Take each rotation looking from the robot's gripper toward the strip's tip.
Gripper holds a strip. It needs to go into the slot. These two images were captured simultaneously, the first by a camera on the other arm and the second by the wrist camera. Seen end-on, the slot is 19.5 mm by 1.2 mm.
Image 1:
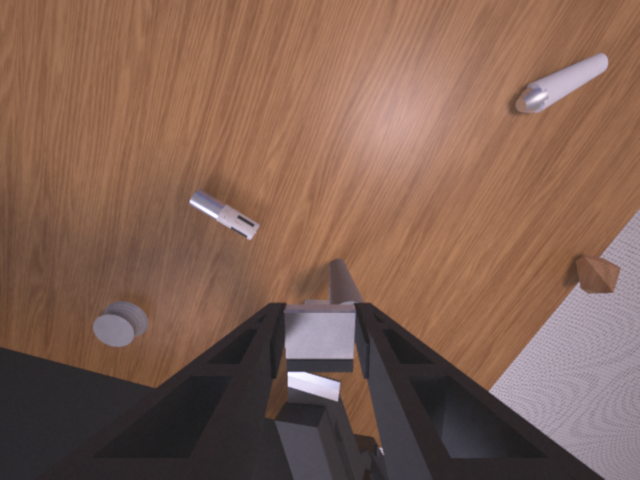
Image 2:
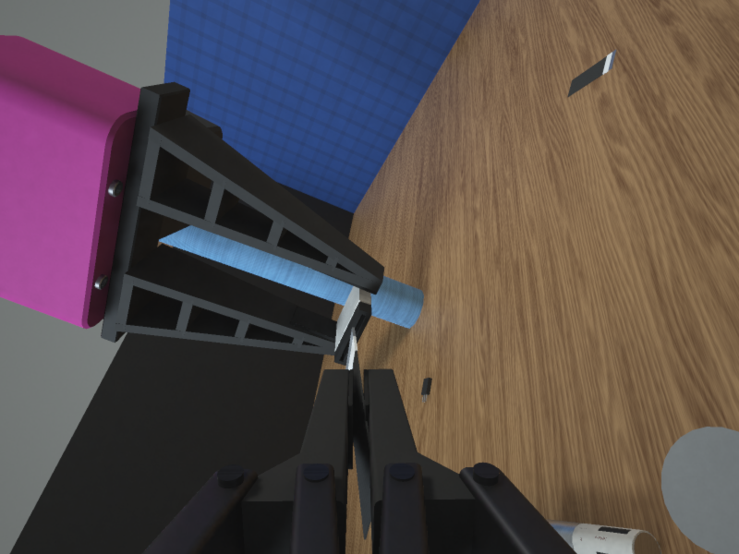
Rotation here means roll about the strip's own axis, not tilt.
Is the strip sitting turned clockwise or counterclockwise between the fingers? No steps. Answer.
Clockwise
